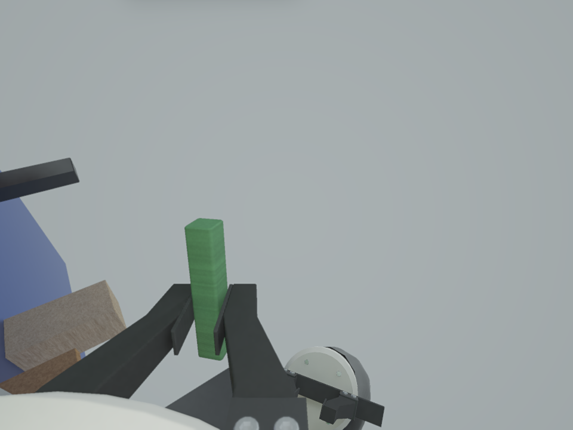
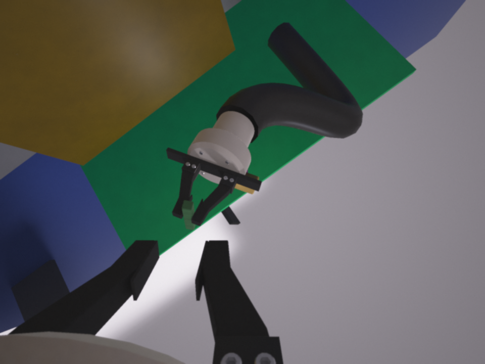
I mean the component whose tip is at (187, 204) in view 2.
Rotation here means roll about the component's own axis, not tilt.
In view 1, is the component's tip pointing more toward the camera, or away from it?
away
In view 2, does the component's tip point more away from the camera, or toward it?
toward
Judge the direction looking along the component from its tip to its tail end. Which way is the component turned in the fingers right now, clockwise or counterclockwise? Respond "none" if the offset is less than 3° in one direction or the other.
counterclockwise
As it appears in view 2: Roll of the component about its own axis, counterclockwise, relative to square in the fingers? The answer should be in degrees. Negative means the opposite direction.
13
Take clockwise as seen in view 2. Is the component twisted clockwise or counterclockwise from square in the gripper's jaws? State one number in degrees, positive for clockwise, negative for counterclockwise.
-13
